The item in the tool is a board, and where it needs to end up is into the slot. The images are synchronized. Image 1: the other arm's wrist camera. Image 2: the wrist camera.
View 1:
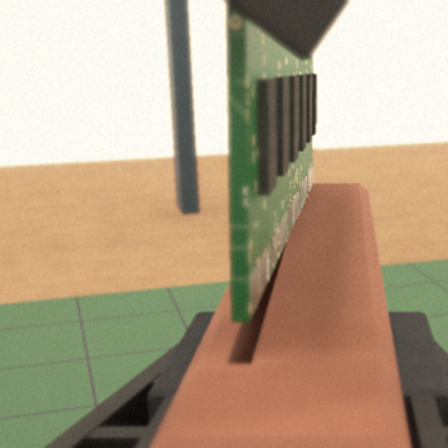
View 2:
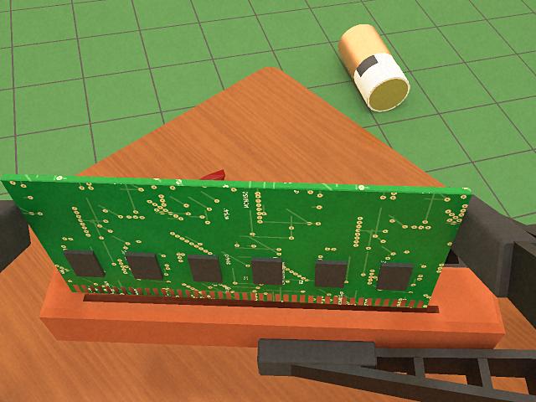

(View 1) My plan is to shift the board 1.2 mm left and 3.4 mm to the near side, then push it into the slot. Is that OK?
Yes. It's already straight, so go ahead.

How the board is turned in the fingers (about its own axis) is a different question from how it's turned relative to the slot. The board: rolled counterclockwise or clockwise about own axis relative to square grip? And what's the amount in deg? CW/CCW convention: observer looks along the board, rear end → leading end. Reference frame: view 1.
clockwise, 6°

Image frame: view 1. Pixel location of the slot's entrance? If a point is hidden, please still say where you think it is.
(278, 244)

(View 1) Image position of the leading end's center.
(286, 230)

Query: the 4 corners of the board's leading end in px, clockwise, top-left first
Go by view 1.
(302, 188), (311, 188), (252, 316), (234, 316)

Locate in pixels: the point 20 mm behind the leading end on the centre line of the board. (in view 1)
(286, 75)

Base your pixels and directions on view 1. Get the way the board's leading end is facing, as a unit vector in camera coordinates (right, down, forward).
[-0.02, 0.96, 0.28]

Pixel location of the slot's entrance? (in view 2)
(259, 303)

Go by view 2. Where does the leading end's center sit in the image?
(245, 297)

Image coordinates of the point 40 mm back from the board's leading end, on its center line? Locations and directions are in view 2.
(231, 196)

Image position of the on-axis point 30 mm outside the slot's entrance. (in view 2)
(255, 236)

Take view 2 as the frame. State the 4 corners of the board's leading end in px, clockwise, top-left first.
(82, 287), (416, 302), (417, 308), (80, 292)

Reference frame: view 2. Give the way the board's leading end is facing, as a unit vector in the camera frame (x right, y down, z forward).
[0.04, 0.62, 0.78]

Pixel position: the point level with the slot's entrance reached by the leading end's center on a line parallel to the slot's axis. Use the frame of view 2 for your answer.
(245, 299)

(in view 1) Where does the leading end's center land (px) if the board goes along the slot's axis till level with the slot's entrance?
(286, 239)

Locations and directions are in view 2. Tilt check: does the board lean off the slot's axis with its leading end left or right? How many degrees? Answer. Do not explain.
right, 1°
